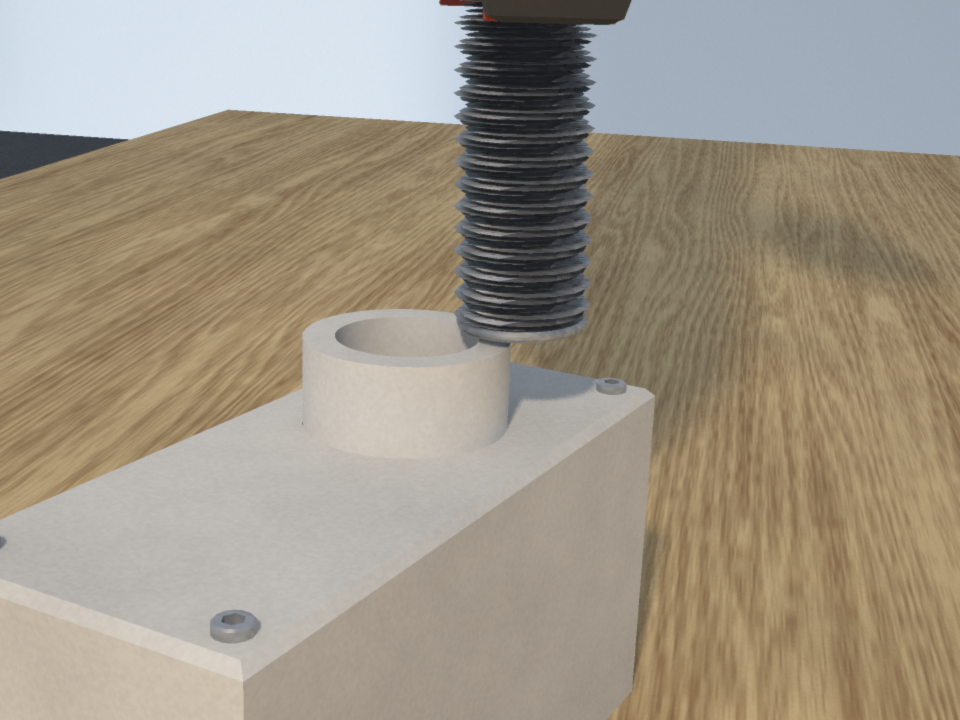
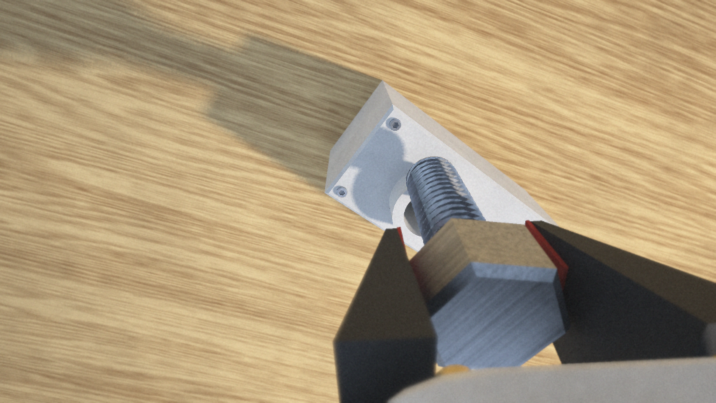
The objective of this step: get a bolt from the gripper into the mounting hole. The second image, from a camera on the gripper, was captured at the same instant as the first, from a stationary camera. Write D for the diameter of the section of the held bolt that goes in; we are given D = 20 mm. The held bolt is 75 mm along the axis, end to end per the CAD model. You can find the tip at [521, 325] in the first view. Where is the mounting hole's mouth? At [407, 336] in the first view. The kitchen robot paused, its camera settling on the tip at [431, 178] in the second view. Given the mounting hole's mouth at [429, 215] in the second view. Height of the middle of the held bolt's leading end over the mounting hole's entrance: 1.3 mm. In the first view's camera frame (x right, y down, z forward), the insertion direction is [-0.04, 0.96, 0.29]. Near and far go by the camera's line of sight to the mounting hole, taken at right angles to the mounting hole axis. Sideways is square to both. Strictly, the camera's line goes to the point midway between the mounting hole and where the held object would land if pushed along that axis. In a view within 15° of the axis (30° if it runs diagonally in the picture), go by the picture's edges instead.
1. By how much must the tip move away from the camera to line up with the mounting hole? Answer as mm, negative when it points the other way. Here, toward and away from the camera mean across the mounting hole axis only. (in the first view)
-3.1
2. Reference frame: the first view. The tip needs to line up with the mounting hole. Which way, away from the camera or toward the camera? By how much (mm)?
toward, 3.1 mm
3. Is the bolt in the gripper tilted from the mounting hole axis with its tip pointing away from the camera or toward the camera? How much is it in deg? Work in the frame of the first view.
away, 0.5 degrees
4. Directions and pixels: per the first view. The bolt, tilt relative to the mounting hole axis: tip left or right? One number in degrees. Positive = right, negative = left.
2.0
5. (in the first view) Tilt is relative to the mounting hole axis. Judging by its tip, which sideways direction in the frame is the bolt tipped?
Right
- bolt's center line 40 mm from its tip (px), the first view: [525, 48]
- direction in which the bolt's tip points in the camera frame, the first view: [0.00, 0.95, 0.30]
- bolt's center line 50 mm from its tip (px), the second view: [465, 258]
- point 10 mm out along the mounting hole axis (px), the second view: [434, 228]
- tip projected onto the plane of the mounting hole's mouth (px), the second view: [430, 177]
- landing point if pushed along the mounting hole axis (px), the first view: [521, 334]
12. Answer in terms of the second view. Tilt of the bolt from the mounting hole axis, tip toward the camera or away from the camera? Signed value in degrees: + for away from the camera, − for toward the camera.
-1.9
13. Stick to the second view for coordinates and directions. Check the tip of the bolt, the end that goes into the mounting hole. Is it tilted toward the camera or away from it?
Toward the camera
